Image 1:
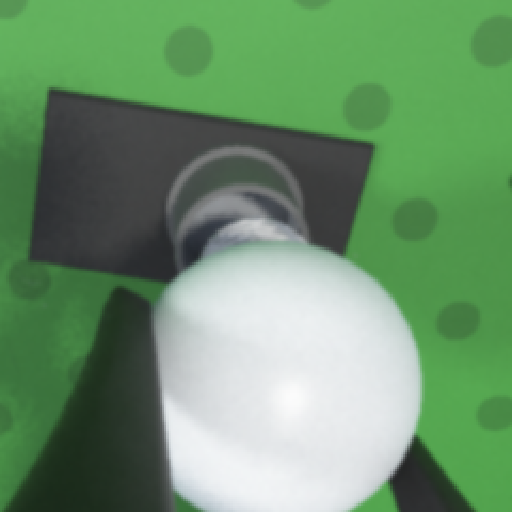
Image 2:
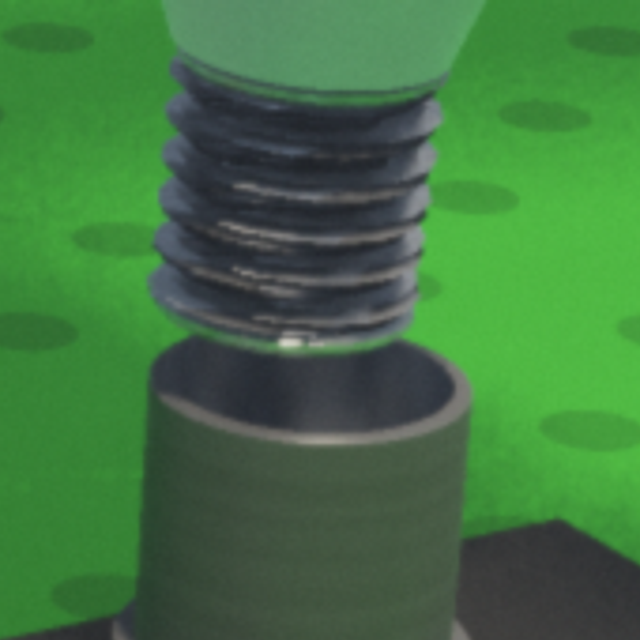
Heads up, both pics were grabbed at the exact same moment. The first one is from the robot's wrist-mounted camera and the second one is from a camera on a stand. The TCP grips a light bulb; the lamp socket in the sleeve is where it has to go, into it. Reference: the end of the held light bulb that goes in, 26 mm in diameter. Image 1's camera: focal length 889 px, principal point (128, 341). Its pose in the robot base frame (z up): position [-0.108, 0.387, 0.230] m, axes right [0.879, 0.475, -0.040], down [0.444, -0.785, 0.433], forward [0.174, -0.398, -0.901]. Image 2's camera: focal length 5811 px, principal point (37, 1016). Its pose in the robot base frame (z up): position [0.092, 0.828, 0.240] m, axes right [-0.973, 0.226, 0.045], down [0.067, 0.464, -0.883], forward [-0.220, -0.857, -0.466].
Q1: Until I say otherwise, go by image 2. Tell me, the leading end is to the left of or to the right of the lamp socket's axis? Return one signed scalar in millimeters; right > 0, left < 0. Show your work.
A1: Leading end at (280, 311), lamp socket at (310, 378)
Gap along the axis ≈ 6.6 mm
Pushed straight in, it lands at (276, 377)
Its miss has a component of 34.6 px left
Scale that way ≈ 10.59 px/mm
Offset = 34.6 / 10.59 = 3.3 mm
So: -3.3

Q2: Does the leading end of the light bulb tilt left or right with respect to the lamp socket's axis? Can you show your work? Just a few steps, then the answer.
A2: Leading end at (280, 311)
20 mm back along its center line: (304, 107)
If it were straight, that would be at (294, 107)
The difference has a component of 9.5 px right
At about 10.83 px/mm, that's 9.5 / 10.83 = 0.9 mm
Its back end leans asin(0.9 / 20) = 3° that way, so its leading end points left
So: Left

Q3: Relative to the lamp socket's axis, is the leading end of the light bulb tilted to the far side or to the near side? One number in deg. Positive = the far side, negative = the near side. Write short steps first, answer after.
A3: Leading end at (280, 311)
20 mm back along its center line: (304, 107)
If it were straight, that would be at (294, 107)
The difference has a component of 0.9 px to the far side
At about 3.53 px/mm, that's 0.9 / 3.53 = 0.3 mm
Its back end leans asin(0.3 / 20) = 1° that way, so its leading end points to the near side
So: -1
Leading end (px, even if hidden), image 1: (255, 270)
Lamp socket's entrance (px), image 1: (242, 250)
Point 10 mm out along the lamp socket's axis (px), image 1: (245, 266)
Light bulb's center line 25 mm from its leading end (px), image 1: (261, 313)
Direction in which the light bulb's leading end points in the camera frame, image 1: [0.08, -0.41, 0.91]
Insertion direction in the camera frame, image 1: [0.04, -0.43, 0.90]
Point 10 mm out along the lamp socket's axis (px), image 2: (317, 279)
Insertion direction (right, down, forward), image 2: [-0.05, 0.88, 0.47]
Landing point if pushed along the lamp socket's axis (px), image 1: (252, 260)

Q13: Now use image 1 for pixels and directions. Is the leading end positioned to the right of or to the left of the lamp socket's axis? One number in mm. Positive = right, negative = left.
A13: 1.7

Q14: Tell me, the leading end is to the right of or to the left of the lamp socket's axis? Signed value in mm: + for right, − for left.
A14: 1.7
